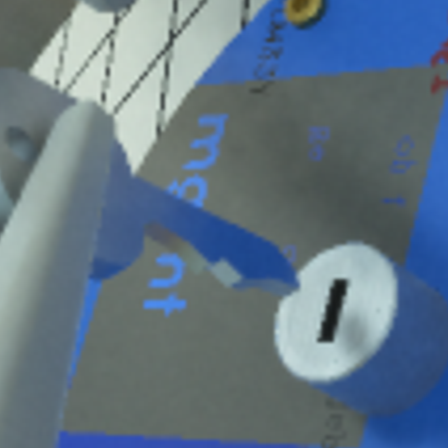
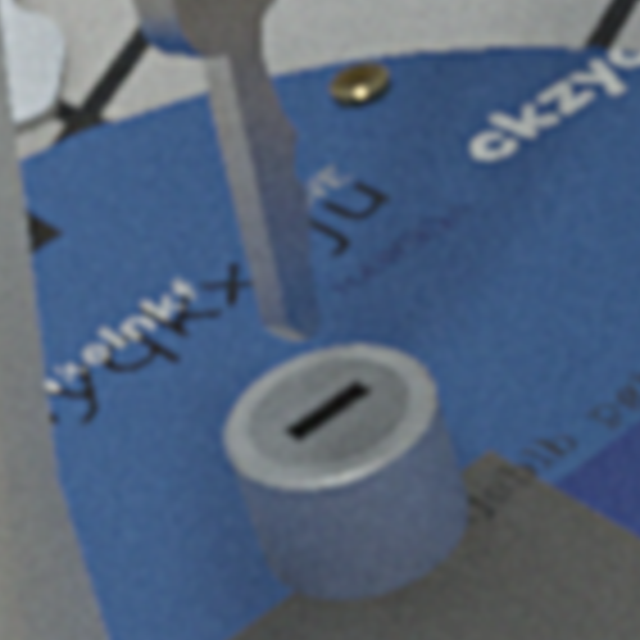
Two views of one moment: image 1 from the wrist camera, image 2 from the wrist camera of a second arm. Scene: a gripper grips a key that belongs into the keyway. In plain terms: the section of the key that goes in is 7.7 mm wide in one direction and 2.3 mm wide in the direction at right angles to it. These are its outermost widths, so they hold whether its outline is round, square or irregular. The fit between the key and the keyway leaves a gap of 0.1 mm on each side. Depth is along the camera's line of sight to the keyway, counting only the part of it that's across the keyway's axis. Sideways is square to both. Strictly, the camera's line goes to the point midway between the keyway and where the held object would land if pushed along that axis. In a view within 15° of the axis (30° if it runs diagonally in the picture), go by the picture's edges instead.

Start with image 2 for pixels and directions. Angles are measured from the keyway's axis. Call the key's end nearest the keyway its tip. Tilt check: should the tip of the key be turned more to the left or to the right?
right
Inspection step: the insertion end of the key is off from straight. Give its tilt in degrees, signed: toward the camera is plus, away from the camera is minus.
3°
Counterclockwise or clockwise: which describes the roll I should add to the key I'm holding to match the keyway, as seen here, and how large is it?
Clockwise, 29°.
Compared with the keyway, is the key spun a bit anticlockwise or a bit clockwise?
anticlockwise
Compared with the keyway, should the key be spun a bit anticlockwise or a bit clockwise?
clockwise
